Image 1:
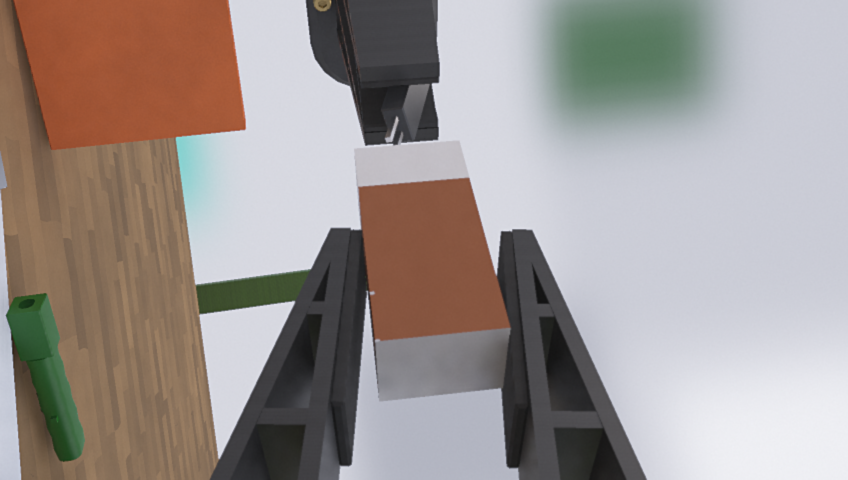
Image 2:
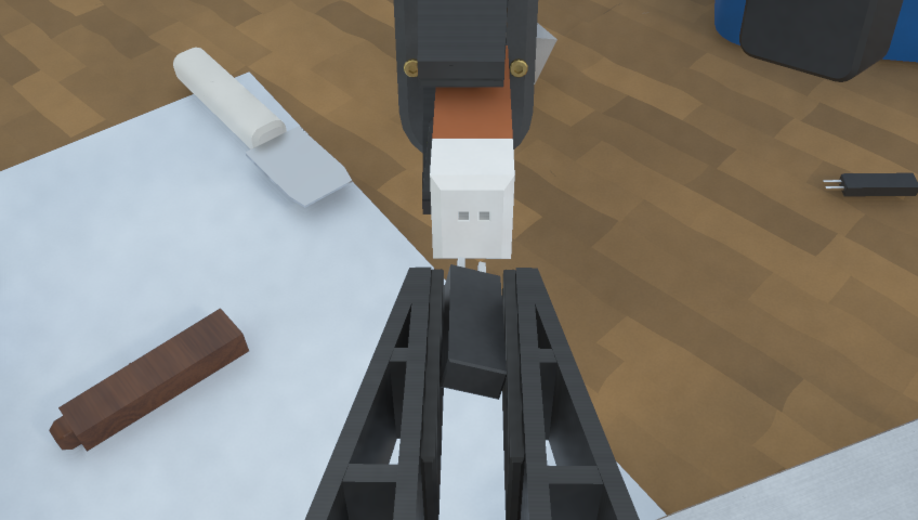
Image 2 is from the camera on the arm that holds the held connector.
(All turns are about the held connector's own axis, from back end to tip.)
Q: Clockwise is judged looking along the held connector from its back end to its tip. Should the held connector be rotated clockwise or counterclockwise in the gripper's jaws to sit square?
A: counterclockwise
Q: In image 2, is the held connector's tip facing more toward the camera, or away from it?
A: away
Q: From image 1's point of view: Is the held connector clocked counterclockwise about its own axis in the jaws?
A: yes
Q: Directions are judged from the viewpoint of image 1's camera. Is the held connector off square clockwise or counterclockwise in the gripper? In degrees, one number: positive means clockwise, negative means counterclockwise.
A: -15
